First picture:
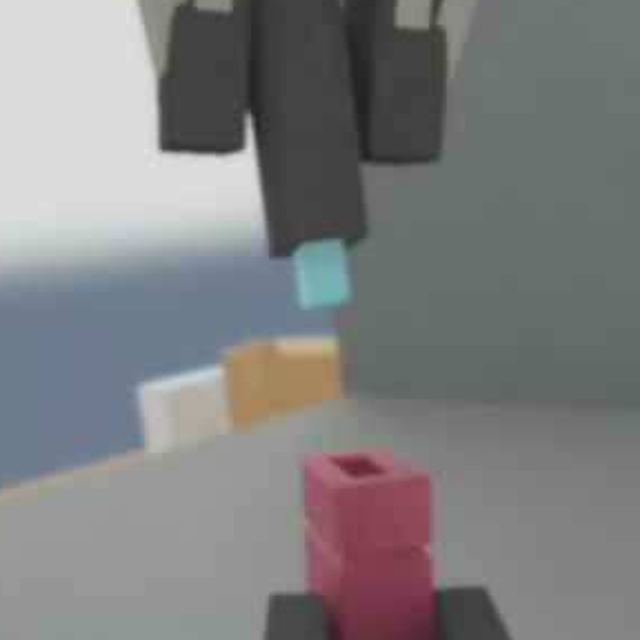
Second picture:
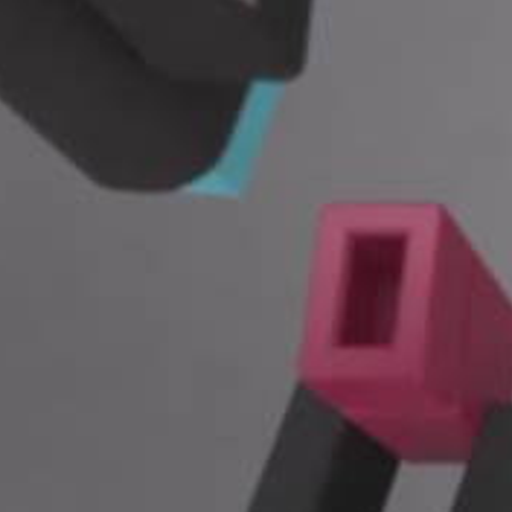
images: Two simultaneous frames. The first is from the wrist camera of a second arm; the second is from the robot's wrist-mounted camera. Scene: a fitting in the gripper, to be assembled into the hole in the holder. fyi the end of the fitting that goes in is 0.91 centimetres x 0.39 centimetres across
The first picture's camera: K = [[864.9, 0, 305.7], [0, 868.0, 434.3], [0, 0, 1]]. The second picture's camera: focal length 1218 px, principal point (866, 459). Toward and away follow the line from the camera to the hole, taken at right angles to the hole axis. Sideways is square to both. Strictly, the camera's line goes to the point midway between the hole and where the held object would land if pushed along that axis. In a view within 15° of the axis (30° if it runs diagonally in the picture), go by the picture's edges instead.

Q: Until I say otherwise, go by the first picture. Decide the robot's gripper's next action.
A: Swing the fitting's back end 5° right and 4° toward the camera, pivoting on its leading end. Turn it 7° counterclockwise, as seen from its back end. Shift the fitting 0.0032 m right and 0.0022 m toward the camera. Then slide it straight in.
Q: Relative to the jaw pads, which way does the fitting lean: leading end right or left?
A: right
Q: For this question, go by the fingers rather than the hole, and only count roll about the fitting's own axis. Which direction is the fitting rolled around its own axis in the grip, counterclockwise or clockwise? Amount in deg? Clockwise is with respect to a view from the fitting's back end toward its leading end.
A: clockwise, 8°
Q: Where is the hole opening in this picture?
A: (361, 464)
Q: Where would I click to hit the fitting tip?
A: (324, 304)
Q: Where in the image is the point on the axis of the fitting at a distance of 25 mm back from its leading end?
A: (291, 54)
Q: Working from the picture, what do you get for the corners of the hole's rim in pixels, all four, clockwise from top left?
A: (330, 457), (367, 454), (395, 472), (355, 476)
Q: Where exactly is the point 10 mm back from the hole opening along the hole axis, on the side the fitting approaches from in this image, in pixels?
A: (358, 369)
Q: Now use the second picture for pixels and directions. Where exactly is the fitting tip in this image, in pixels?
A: (235, 138)
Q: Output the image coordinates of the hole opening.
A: (370, 287)
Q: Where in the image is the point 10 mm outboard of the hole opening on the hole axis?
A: (313, 227)
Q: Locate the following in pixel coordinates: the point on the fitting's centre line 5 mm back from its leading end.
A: (190, 88)
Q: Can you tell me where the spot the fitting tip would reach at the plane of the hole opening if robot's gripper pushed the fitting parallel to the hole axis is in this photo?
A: (343, 253)
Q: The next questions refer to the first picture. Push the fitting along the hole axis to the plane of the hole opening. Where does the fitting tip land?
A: (331, 461)
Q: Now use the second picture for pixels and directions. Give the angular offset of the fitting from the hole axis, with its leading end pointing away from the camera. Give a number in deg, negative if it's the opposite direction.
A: -7
